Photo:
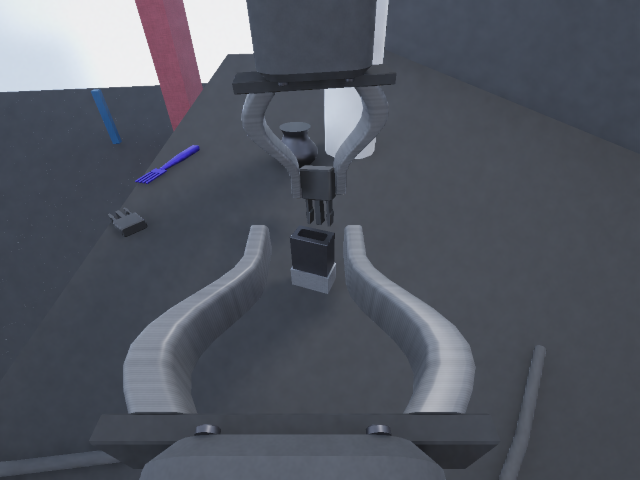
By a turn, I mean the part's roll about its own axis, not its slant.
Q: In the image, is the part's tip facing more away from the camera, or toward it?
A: away
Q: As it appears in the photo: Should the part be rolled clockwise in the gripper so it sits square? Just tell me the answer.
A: no
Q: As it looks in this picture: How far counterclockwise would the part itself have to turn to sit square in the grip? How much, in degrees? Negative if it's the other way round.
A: 28
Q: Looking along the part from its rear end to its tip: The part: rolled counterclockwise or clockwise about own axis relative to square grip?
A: clockwise
